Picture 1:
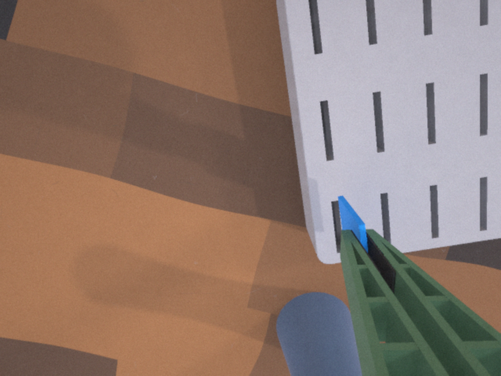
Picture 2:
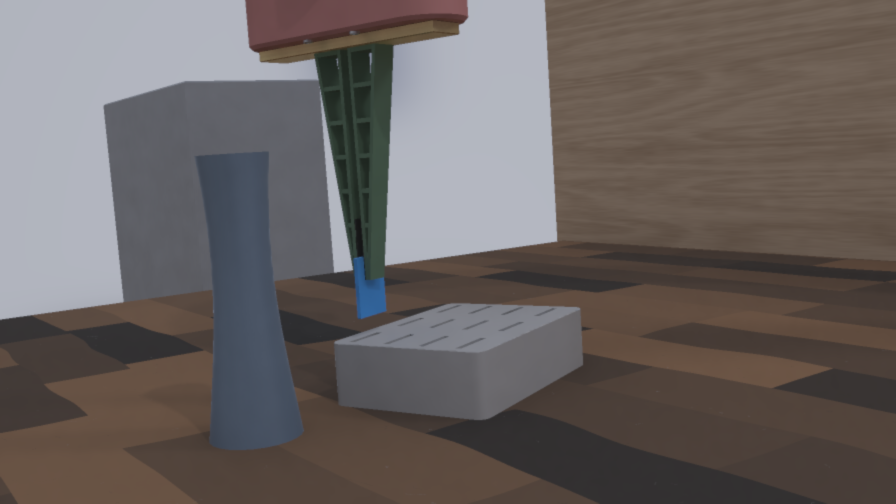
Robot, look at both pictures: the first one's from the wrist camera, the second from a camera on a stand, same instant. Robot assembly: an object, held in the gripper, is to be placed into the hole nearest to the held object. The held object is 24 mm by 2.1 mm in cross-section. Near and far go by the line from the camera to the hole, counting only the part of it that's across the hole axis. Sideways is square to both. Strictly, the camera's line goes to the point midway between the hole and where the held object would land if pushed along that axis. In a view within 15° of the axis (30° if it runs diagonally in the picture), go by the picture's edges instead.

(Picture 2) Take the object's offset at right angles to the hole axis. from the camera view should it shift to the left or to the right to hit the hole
to the left
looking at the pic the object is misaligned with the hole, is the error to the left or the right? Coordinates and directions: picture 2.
to the right
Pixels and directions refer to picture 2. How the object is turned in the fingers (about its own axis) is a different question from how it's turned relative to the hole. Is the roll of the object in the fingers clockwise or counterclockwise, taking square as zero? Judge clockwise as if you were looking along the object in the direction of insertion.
Counterclockwise
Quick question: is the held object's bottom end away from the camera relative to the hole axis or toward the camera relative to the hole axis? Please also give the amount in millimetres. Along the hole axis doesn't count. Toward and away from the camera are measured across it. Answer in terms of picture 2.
4.6 mm away
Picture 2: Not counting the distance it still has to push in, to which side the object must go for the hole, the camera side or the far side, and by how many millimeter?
To the camera side, 4.6 mm.
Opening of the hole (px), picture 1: (337, 227)
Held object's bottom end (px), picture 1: (343, 222)
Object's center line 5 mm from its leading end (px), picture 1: (346, 227)
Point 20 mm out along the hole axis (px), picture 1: (348, 246)
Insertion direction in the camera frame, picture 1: [-0.01, -0.28, 0.96]
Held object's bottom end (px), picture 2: (372, 315)
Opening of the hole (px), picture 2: (365, 337)
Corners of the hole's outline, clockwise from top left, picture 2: (349, 341), (376, 332), (381, 332), (354, 342)
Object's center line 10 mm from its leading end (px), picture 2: (371, 296)
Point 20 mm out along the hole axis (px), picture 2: (362, 300)
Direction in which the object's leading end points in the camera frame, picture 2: [0.06, 0.99, 0.10]
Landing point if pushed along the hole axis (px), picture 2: (373, 334)
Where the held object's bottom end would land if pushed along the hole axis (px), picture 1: (337, 213)
